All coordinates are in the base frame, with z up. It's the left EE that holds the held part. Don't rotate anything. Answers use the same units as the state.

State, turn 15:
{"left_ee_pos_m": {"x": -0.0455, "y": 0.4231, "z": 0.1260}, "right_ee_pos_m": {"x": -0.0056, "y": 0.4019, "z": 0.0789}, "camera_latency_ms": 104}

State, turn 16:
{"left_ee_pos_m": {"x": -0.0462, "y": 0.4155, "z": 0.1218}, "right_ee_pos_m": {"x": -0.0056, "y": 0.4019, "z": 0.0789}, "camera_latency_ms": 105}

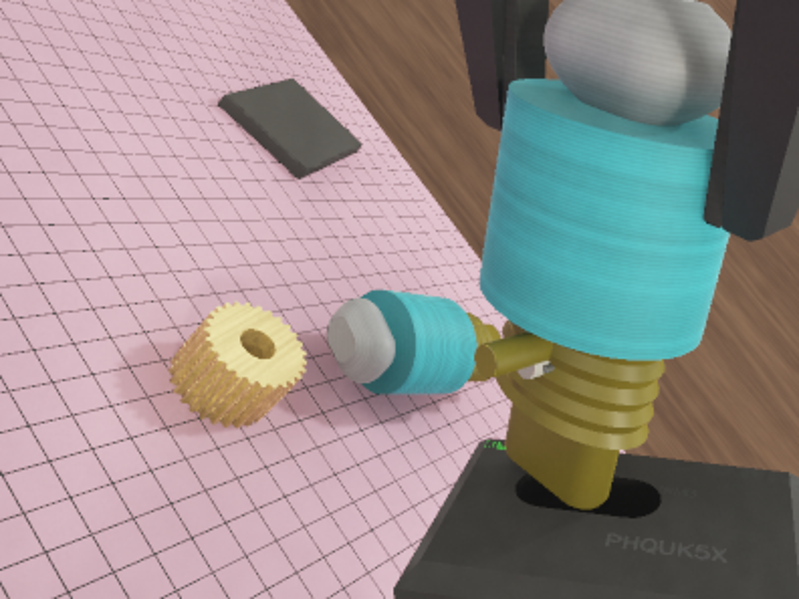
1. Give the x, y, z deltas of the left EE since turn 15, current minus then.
{"x": -0.0007, "y": -0.0076, "z": -0.0042}

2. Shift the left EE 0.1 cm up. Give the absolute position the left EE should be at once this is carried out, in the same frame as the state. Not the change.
{"x": -0.0462, "y": 0.4155, "z": 0.1228}

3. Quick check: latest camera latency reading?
105 ms
